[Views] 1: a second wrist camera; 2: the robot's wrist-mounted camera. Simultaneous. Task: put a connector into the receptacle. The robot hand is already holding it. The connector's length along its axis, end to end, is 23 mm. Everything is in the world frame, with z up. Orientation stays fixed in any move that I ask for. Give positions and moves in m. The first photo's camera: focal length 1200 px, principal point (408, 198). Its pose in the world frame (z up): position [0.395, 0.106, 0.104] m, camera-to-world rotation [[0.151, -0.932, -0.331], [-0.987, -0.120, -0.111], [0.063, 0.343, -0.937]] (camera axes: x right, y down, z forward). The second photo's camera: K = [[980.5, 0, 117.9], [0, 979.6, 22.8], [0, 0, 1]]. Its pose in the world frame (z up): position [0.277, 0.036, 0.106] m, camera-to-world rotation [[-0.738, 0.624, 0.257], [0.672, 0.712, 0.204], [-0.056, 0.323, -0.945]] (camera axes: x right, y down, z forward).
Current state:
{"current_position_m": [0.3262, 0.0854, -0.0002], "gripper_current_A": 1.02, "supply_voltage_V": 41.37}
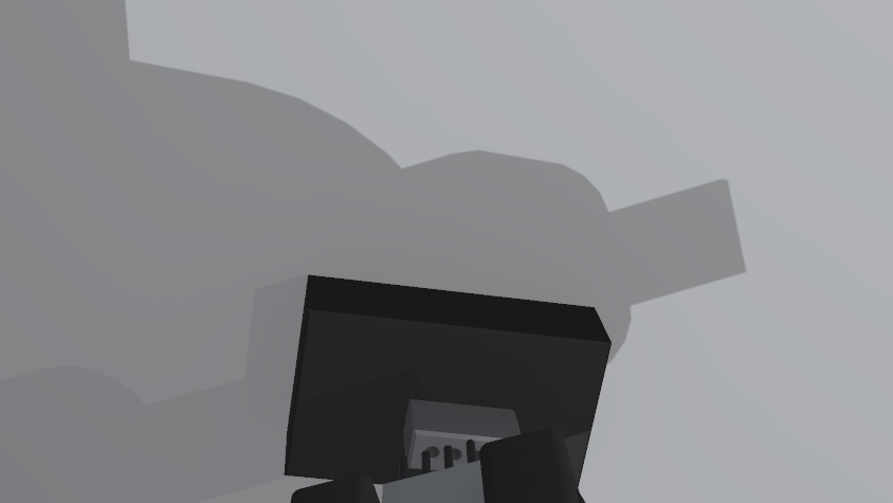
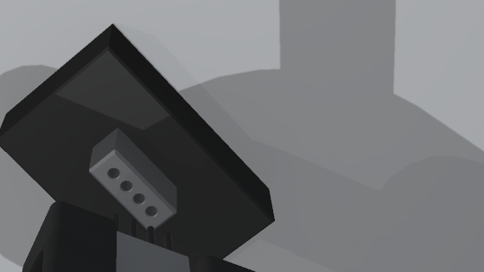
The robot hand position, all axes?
[0.3262, 0.0854, -0.0002]

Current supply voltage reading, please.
41.37 V

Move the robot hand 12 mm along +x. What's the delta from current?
[0.0120, 0.0000, 0.0000]
